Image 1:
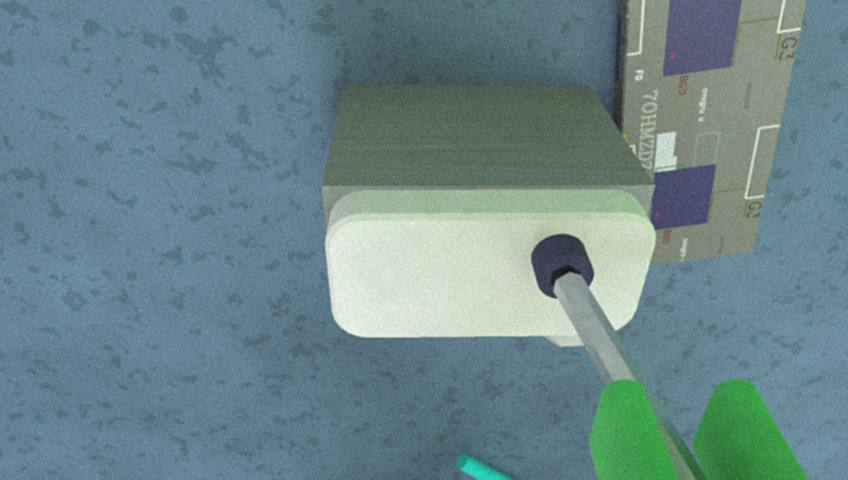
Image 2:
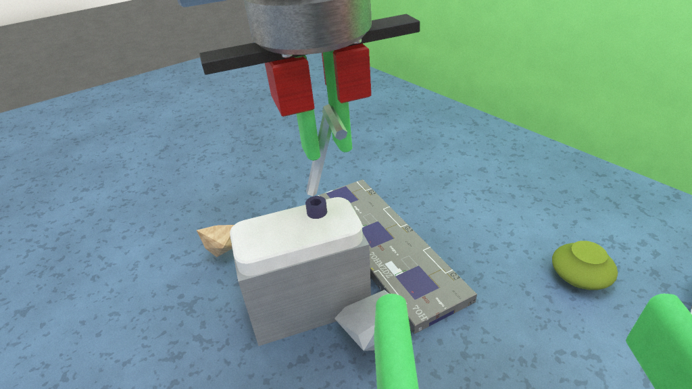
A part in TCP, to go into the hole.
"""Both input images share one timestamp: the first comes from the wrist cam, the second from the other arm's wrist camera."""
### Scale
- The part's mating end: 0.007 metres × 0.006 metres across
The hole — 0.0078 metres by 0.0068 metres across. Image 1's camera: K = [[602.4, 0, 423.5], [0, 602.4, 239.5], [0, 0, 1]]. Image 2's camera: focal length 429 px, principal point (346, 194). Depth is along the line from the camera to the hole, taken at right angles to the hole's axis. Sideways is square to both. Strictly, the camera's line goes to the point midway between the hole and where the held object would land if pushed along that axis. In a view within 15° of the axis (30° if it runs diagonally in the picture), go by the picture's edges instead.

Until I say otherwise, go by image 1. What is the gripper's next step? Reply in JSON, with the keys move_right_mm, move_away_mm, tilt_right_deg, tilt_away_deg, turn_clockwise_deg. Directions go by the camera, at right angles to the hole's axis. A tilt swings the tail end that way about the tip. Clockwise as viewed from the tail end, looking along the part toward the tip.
{"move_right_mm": 0.1, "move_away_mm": 3.7, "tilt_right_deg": -10, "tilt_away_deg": -13, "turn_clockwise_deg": 1}
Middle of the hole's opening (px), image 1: (565, 277)
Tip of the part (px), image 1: (566, 281)
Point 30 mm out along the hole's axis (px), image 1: (598, 377)
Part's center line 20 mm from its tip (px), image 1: (609, 354)
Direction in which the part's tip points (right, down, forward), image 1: [-0.26, -0.68, 0.69]
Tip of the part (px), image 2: (311, 192)
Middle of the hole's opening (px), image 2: (315, 202)
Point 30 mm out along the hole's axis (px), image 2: (310, 162)
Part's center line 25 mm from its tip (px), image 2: (318, 162)
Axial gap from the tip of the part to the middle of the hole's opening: 6 mm
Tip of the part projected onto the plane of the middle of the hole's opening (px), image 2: (312, 199)
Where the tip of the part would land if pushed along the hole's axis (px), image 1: (561, 266)

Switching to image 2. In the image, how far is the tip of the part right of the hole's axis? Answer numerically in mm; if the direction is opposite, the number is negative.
-2

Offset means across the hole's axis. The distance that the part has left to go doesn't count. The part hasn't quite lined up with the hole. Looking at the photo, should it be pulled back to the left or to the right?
It should be pulled back to the right.
